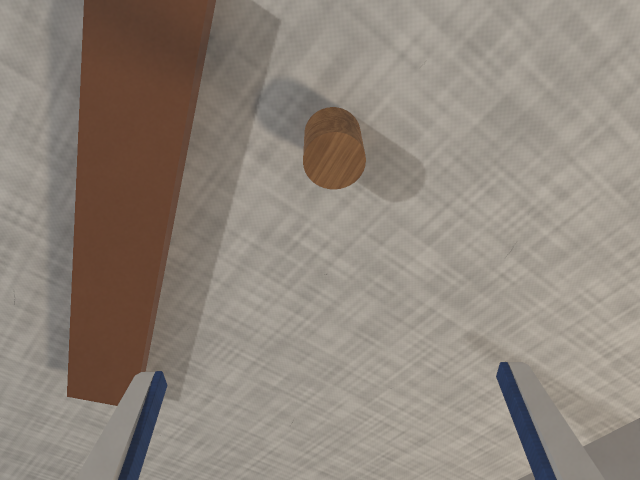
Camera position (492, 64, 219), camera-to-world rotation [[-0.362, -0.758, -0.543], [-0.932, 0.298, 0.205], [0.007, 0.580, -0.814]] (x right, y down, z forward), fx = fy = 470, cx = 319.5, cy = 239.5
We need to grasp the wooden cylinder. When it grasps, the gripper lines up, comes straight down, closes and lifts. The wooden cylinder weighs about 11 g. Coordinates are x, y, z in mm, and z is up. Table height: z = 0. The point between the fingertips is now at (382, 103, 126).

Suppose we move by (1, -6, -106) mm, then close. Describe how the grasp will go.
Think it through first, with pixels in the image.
Open fingertips: (231, 194) and (439, 188)
Their height above the table: 19 mm
Way in: clear.
Between the pads: nothing. They close 4 mm to the side of it.
Answer: The fingers miss it, and close on air.

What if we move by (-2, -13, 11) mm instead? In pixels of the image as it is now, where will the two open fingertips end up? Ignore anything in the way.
(198, 403) and (556, 393)

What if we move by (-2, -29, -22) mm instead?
(262, 305) and (566, 297)

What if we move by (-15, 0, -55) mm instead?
(218, 290) and (461, 283)

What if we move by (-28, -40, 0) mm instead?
(321, 400) and (638, 391)

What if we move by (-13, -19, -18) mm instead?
(248, 344) and (544, 336)
